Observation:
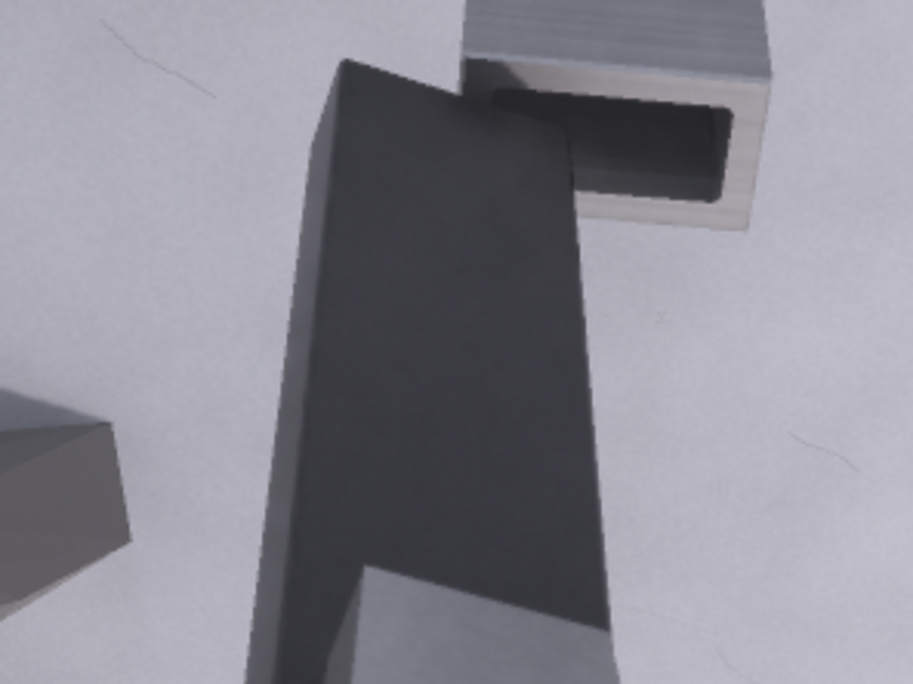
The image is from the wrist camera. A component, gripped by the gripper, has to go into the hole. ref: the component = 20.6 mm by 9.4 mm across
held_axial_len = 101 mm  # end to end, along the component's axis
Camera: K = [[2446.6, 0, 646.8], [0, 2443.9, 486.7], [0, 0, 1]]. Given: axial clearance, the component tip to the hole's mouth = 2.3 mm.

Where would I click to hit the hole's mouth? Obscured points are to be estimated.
[608, 146]

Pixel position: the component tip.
[440, 142]

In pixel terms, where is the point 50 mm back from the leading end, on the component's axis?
[434, 452]

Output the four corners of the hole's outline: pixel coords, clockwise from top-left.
[492, 86], [734, 107], [720, 203], [484, 183]

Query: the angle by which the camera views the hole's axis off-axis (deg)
30 degrees

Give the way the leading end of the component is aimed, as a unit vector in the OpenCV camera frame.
[-0.06, -0.54, 0.84]

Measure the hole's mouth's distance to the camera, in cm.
21.4 cm

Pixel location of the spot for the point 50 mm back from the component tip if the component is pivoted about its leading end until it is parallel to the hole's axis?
[406, 505]

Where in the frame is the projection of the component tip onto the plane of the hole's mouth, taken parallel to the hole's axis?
[441, 128]

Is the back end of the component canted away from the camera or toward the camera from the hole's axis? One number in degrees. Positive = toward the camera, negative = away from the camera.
5

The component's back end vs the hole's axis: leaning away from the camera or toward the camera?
Toward

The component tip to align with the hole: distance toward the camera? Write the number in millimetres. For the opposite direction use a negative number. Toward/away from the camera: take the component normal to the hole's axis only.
-1

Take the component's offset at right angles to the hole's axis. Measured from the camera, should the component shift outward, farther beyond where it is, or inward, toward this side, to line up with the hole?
Outward

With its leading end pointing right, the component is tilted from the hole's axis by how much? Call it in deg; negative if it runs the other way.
-2

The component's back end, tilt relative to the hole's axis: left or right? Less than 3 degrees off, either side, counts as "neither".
neither

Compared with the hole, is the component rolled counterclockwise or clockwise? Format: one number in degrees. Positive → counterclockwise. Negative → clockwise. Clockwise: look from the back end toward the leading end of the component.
-15

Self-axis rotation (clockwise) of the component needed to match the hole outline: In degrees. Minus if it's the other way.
-15
